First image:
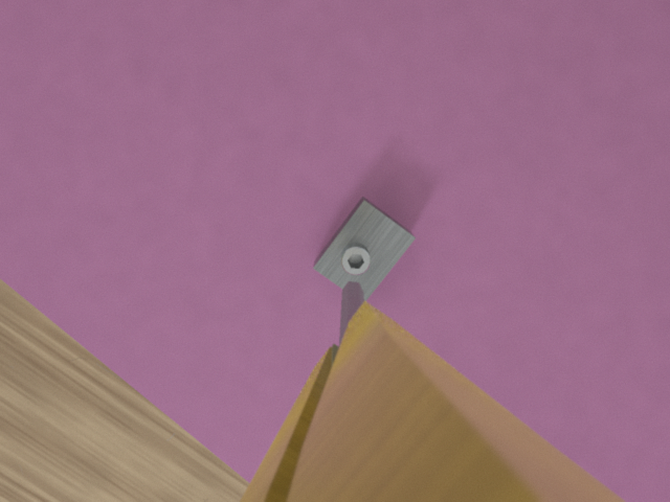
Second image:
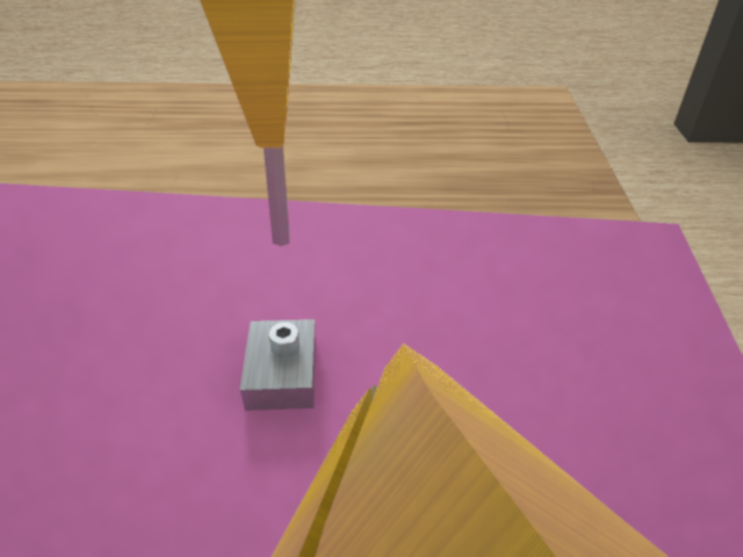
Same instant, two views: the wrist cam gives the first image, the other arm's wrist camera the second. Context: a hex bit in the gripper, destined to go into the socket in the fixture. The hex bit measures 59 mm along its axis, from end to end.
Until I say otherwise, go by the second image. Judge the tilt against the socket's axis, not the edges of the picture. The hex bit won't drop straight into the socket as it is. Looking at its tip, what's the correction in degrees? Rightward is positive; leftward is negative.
+2°
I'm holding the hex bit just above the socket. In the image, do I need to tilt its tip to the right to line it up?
Yes
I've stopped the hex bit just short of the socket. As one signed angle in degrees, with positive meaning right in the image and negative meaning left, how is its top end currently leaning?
2°
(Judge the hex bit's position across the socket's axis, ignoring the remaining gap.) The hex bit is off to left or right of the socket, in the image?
Right
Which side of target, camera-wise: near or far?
Near.
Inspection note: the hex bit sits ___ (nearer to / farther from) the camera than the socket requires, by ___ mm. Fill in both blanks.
Nearer to, 1.4 mm
